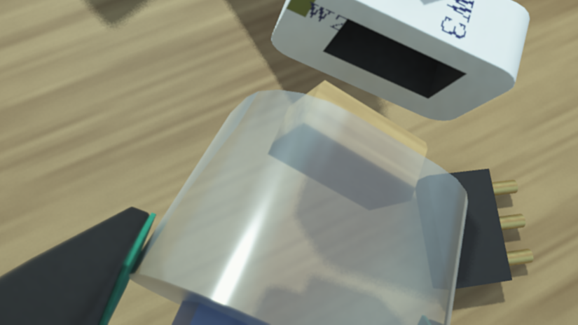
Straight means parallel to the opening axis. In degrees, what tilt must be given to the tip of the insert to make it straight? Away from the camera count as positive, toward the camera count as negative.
-5.1°
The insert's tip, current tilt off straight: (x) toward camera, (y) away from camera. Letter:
y
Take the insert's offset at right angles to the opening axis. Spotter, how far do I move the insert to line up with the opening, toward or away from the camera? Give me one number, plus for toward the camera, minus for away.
+3.6 mm
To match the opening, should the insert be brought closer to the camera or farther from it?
Closer
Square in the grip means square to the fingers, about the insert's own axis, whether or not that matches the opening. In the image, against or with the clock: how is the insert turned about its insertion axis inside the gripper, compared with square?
with the clock
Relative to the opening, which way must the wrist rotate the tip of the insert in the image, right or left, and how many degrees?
Left, 2.7 degrees
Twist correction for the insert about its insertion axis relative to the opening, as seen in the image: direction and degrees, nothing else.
counterclockwise 8.2°
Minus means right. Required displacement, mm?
-3.0 mm
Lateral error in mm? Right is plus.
-3.0 mm
